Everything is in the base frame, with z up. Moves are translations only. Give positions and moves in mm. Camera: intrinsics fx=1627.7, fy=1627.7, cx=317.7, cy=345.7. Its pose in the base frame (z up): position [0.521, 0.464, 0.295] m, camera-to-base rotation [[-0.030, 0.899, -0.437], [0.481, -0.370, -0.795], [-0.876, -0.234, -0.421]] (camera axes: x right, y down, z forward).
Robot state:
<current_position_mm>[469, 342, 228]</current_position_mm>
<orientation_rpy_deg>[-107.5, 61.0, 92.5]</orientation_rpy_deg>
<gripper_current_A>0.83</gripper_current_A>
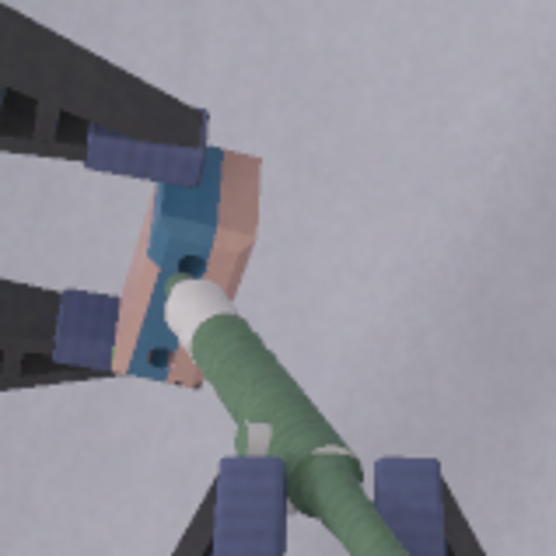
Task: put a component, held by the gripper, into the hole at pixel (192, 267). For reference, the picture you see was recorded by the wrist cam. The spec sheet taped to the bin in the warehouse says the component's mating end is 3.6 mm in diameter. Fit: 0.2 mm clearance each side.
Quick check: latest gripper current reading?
0.83 A
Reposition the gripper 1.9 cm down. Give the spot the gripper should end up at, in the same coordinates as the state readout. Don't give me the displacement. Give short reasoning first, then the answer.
Now at [469, 342, 228]
Move by [0, 0, -19]
x: 469 + 0 = 469
y: 342 + 0 = 342
z: 228 - 19 = 209
Answer: [469, 342, 209]
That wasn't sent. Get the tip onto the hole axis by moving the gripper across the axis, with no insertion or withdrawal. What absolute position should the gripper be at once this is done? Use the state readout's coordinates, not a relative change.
[472, 334, 223]
